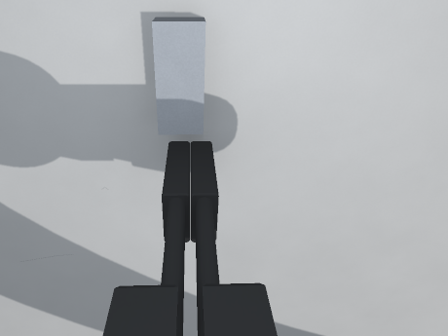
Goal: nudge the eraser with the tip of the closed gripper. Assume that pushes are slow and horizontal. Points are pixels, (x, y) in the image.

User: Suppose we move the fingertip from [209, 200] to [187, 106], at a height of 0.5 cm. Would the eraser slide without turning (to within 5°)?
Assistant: Yes.
